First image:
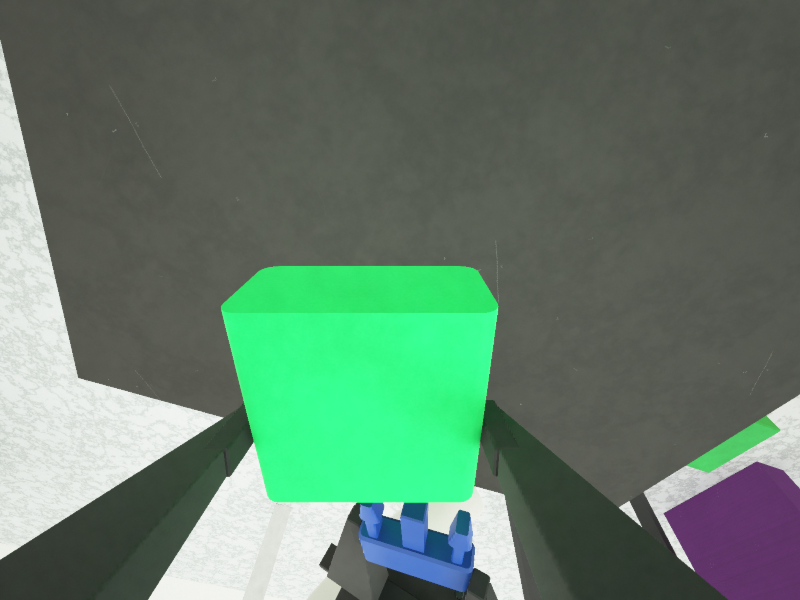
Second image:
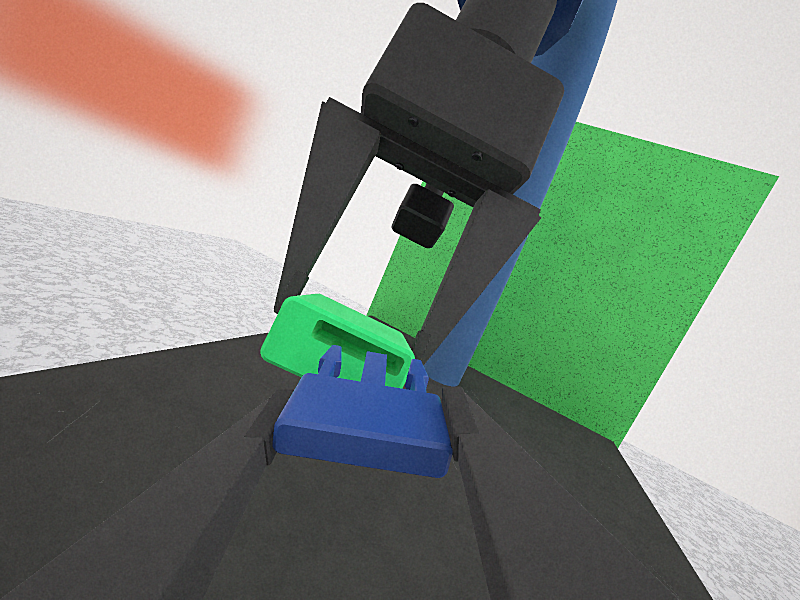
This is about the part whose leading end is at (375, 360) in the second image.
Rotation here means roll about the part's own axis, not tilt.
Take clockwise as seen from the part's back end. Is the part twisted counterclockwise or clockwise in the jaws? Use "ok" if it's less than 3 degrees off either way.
Clockwise

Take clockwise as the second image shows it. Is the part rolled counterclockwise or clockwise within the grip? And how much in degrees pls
Clockwise, 12 degrees

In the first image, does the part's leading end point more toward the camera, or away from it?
Toward
